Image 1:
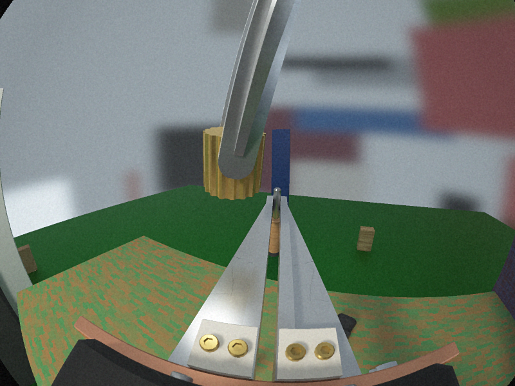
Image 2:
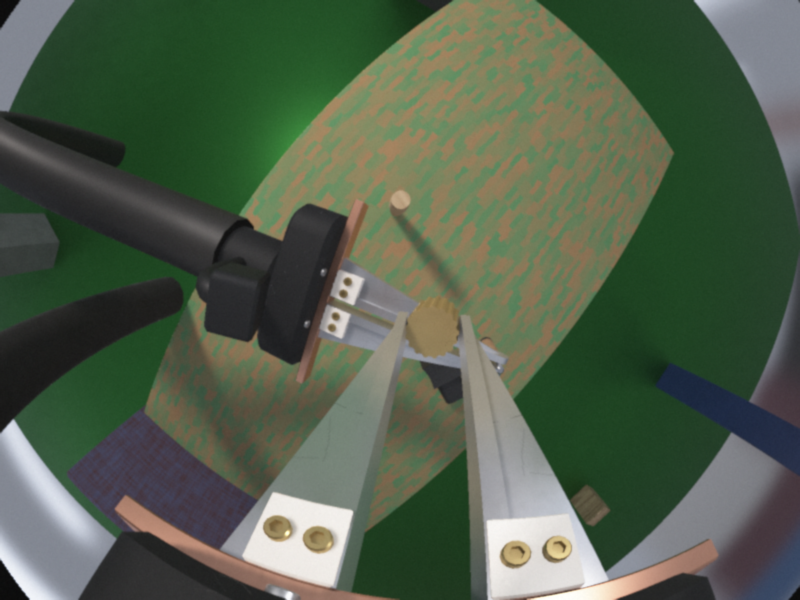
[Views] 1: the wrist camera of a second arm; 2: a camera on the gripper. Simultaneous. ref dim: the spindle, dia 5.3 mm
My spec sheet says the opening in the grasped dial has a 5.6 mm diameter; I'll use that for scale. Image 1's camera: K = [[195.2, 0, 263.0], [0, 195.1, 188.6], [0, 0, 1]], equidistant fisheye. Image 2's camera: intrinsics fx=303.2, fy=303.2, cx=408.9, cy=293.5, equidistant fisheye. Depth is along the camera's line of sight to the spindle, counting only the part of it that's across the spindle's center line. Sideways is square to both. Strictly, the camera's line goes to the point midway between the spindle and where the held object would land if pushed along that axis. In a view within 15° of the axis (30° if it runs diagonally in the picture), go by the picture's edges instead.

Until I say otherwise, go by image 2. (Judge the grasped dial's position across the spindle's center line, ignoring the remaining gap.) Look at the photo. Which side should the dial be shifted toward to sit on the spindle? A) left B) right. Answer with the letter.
B

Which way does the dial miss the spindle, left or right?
left

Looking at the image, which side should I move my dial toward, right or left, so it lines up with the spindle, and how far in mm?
Right, 23.9 mm

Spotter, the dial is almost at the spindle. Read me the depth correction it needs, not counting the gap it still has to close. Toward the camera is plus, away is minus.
-49.3 mm

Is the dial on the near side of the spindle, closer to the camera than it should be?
Yes

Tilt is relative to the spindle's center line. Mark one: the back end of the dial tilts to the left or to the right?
left
